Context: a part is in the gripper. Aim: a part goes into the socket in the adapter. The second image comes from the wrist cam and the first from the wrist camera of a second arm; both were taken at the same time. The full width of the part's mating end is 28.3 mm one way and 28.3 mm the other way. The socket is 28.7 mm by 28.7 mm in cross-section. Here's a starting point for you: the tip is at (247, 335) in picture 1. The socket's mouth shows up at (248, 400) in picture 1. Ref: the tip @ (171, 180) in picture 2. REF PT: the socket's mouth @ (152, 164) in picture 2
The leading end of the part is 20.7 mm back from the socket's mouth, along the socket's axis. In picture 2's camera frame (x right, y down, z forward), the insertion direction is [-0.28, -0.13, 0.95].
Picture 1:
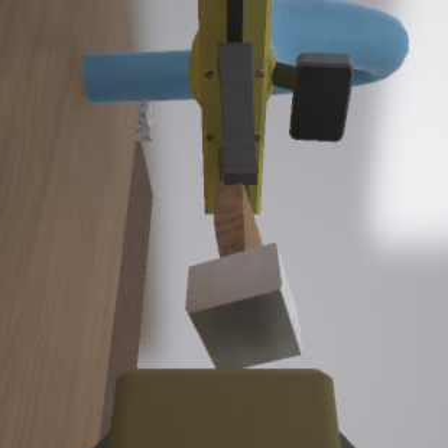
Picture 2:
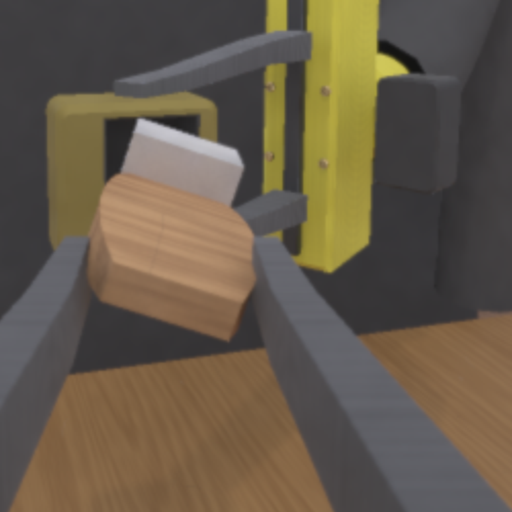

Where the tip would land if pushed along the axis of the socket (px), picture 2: (152, 164)
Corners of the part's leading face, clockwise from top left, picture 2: (140, 120), (232, 150), (201, 238), (111, 209)
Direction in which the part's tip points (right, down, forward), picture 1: [0.00, 0.70, -0.71]
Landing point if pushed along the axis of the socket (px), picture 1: (248, 400)
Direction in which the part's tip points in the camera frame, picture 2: [0.00, -0.14, 0.99]
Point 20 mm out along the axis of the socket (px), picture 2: (170, 180)
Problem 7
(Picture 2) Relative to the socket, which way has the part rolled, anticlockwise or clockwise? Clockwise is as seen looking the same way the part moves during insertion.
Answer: Clockwise
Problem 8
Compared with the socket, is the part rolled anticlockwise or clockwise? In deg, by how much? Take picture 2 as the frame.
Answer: Clockwise, 18°
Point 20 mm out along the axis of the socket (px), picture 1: (247, 337)
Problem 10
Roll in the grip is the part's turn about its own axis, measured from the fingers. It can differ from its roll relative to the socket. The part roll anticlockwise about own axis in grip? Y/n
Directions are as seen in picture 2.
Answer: No
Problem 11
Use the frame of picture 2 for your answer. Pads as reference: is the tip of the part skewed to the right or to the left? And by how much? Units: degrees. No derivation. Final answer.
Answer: 0°
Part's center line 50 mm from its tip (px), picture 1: (242, 241)
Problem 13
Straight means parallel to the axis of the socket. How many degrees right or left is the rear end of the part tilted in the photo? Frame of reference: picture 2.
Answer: 16° left.
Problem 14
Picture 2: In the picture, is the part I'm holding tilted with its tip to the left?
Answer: No
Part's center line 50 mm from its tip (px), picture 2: (171, 240)
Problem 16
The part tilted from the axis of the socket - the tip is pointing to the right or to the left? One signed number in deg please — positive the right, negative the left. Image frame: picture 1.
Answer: +1
